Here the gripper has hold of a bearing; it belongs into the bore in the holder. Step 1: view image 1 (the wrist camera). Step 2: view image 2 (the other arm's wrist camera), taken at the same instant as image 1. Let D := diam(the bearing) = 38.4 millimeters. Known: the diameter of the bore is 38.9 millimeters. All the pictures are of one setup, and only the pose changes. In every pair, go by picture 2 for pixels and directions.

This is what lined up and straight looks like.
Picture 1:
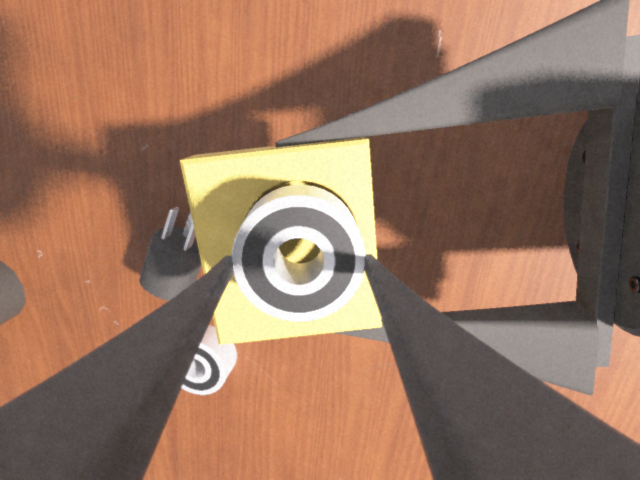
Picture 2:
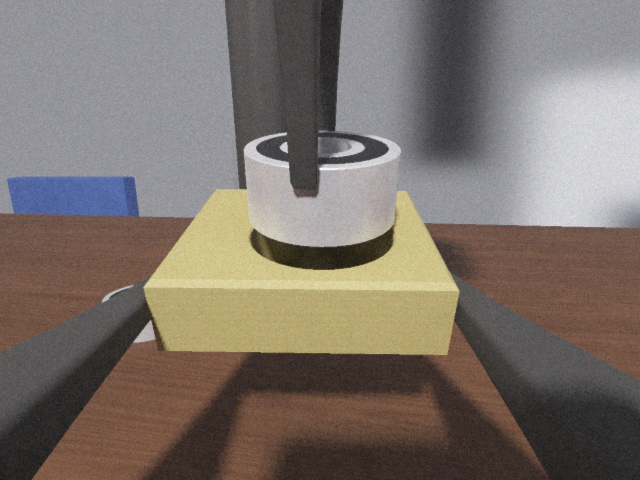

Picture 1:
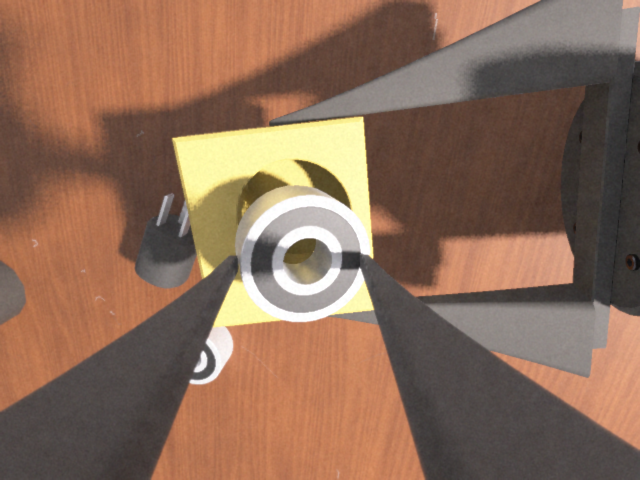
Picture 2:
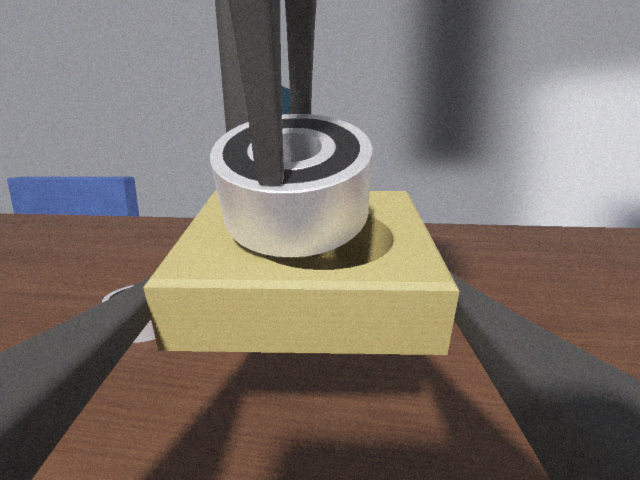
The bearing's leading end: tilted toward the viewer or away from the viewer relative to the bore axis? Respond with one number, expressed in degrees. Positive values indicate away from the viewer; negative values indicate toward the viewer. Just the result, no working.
14
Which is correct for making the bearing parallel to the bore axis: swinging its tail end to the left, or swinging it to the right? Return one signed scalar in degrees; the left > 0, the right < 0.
-2
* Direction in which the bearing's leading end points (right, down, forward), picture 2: [0.02, 0.76, 0.65]

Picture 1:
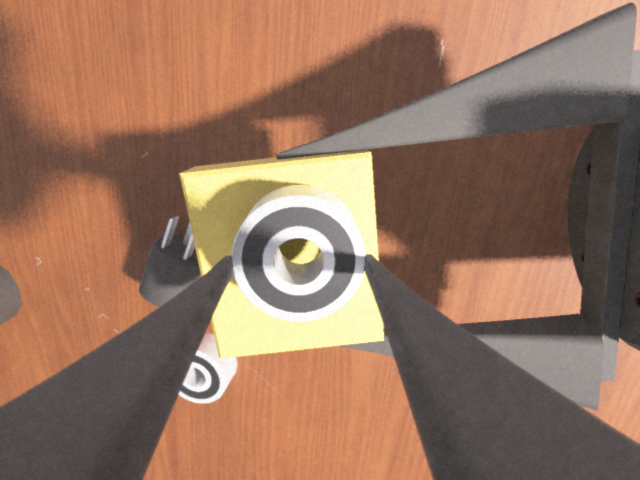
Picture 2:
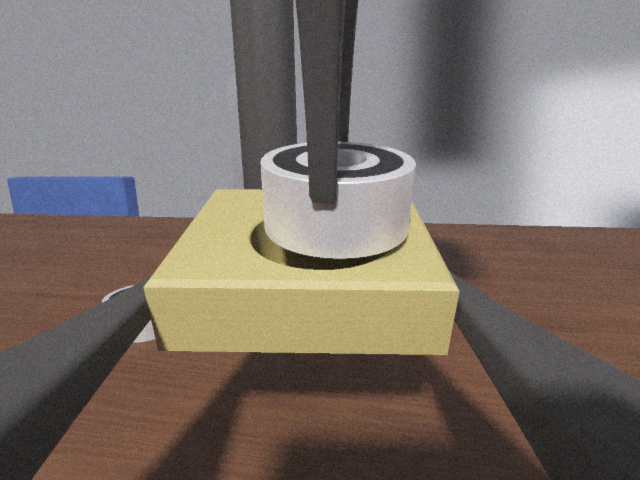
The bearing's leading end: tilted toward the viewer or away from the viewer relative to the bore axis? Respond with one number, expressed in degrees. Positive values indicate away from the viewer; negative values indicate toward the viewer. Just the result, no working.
0
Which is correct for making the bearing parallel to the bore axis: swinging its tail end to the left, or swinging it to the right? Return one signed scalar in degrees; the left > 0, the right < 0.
0
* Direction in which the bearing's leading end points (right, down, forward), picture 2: [-0.01, 0.90, 0.44]
